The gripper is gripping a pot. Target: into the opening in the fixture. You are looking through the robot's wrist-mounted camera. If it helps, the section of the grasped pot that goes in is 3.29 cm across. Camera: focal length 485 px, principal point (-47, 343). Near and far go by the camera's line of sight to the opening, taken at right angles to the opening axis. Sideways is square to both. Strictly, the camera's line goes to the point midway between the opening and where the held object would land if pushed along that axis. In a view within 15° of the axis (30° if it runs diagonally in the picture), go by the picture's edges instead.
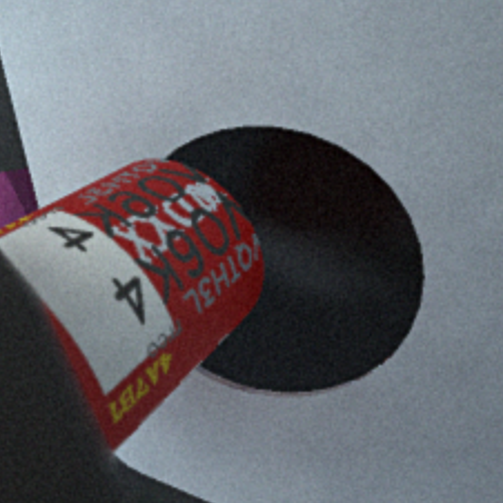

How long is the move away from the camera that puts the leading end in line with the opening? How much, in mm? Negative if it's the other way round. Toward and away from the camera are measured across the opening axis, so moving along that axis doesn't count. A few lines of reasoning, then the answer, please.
Leading end at (169, 249), opening at (237, 274)
Gap along the axis ≈ 3.4 mm
Pushed straight in, it lands at (181, 243)
Its miss has a component of 27.6 px away from the camera
Scale that way ≈ 5.3 px/mm
Offset = 27.6 / 5.3 = 5.2 mm
=> -5.2
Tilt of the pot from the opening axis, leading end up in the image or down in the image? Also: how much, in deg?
4° up
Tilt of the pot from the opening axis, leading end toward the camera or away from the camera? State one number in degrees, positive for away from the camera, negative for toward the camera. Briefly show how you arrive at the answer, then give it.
Leading end at (169, 249)
20 mm back along its center line: (86, 310)
If it were straight, that would be at (92, 294)
The difference has a component of 15.7 px away from the camera
At about 4.23 px/mm, that's 15.7 / 4.23 = 3.7 mm
Its back end leans asin(3.7 / 20) = 11° that way, so its leading end points toward the camera
=> -11
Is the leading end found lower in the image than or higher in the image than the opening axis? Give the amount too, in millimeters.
9.6 mm higher
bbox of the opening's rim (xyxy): [122, 126, 422, 396]
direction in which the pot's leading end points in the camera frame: [0.80, -0.55, 0.26]
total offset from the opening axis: 10.9 mm
